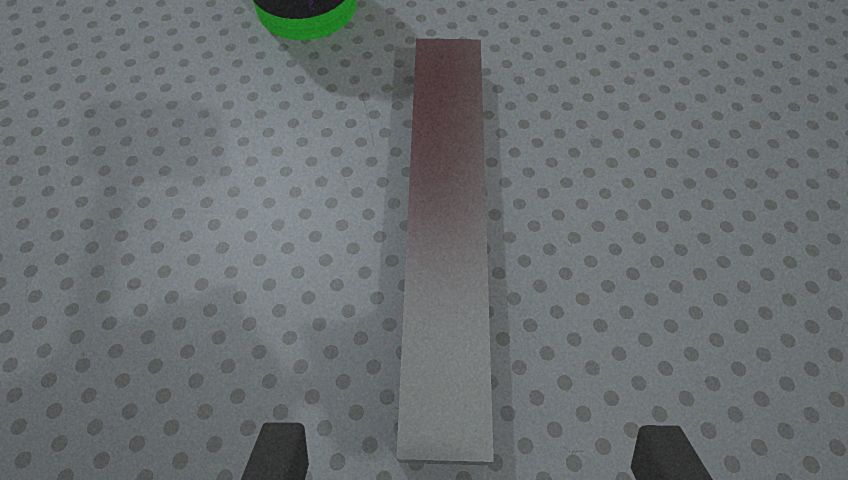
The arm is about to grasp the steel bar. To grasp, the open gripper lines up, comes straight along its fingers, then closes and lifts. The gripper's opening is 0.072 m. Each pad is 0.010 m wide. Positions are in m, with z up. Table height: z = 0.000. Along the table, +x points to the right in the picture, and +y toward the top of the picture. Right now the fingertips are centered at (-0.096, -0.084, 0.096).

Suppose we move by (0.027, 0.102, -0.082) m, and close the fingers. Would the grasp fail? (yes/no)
yes
